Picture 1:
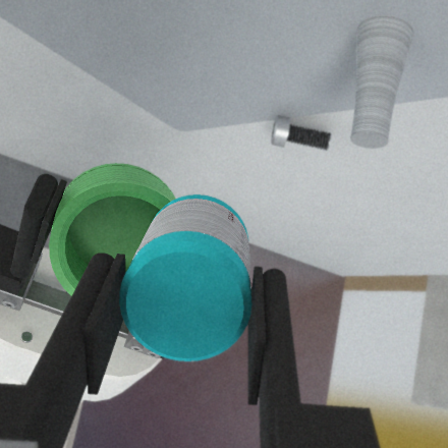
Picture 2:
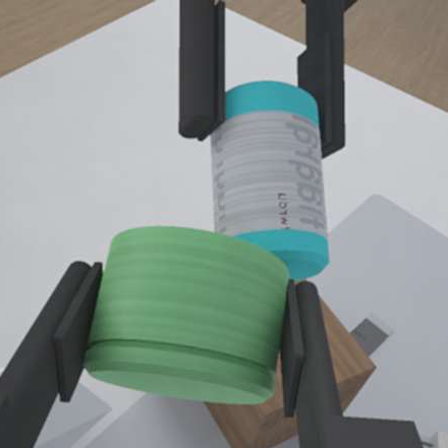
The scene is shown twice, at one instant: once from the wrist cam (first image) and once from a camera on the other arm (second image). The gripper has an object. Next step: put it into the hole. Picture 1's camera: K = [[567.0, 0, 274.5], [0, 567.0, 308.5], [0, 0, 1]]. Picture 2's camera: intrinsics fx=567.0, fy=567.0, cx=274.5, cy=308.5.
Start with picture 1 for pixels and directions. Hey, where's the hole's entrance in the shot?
(123, 252)

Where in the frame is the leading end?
(199, 242)

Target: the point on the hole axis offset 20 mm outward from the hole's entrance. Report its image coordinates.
(126, 274)

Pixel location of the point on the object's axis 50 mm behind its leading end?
(185, 305)

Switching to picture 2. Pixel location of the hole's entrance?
(200, 264)

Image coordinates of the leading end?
(273, 272)

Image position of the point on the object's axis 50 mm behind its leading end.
(263, 111)

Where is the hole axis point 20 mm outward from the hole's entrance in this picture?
(213, 194)

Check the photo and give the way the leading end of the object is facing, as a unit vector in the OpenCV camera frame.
[0.06, 0.98, -0.17]

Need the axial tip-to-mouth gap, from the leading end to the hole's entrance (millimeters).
5.7 mm

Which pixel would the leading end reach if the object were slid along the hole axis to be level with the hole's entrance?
(270, 291)

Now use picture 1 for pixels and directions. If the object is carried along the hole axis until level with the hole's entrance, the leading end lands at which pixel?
(196, 237)

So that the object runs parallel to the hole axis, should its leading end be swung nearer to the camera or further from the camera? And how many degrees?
Nearer, 4 deg

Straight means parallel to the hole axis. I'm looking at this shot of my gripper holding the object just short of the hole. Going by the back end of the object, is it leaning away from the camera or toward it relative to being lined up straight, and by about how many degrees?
Toward the camera, 4°

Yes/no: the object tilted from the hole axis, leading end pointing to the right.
Yes

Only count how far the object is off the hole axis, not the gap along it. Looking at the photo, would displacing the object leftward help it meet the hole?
Yes

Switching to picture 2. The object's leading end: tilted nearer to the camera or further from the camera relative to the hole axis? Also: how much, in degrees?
Further, 5 deg

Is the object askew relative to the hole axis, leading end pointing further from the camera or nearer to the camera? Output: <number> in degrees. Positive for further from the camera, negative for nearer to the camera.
5
